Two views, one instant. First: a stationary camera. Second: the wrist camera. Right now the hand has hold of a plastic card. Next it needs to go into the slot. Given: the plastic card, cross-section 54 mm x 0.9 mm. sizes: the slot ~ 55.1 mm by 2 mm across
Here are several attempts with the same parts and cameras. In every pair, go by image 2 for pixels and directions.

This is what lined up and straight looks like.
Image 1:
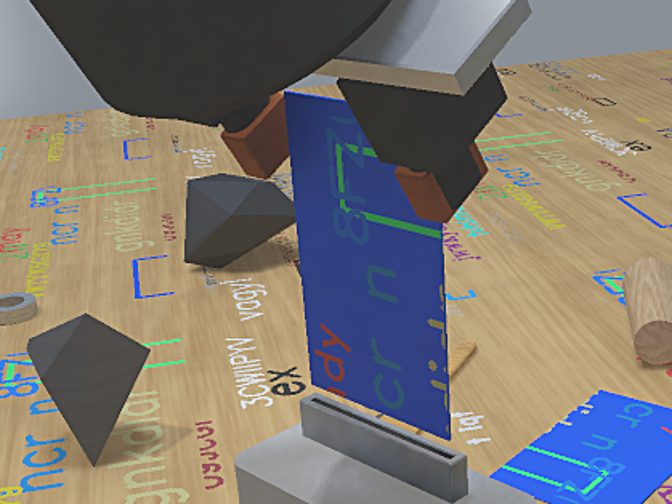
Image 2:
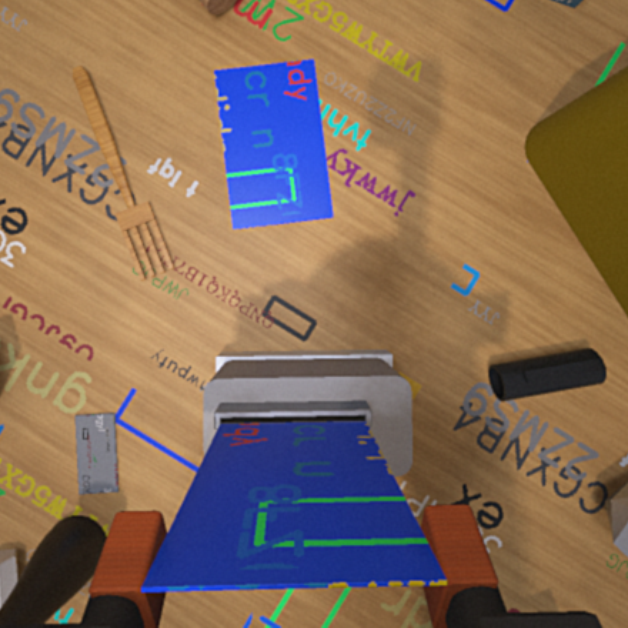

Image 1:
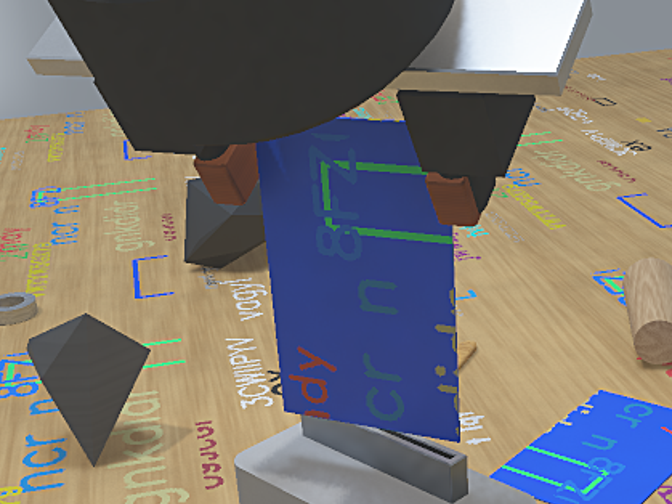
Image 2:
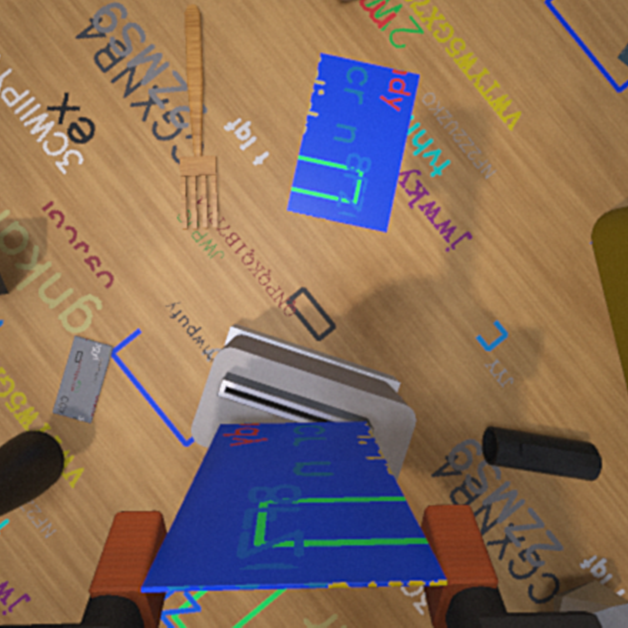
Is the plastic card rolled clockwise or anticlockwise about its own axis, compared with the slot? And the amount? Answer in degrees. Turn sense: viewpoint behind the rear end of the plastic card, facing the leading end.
19° anticlockwise
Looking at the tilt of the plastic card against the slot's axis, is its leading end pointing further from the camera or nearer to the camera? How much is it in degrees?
0°
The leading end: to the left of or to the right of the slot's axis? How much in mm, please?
1.0 mm left

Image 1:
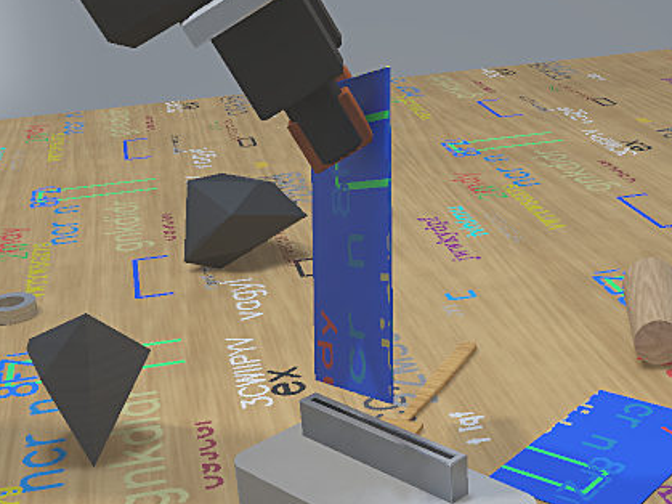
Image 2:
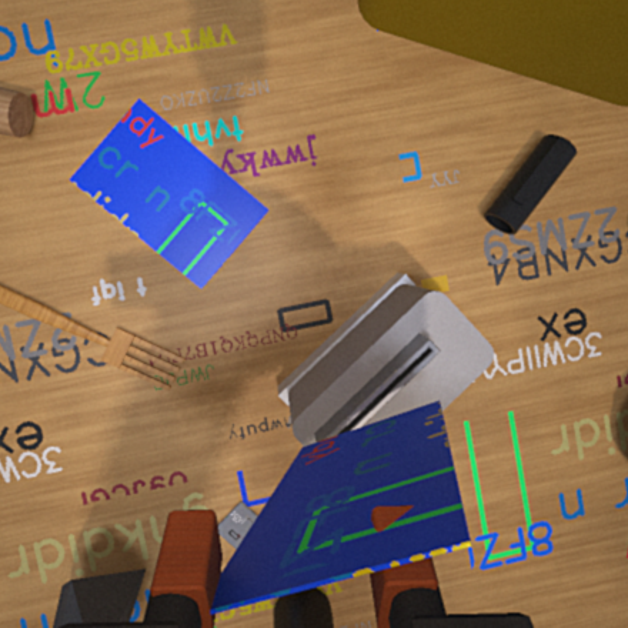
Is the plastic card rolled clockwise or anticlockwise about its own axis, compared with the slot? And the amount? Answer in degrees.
20° clockwise
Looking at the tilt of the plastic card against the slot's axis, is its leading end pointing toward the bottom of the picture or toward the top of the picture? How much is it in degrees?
3° down
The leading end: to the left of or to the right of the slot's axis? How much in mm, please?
6.0 mm left
